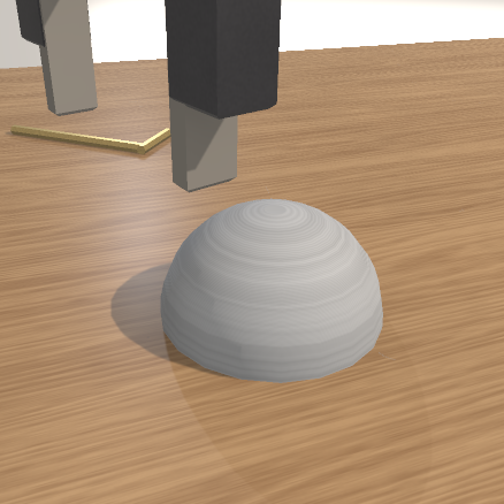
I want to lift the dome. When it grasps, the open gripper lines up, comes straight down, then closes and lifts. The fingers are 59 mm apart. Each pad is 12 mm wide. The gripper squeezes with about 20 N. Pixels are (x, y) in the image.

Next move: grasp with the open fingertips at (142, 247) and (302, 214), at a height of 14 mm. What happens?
It slips out as the fingers close.
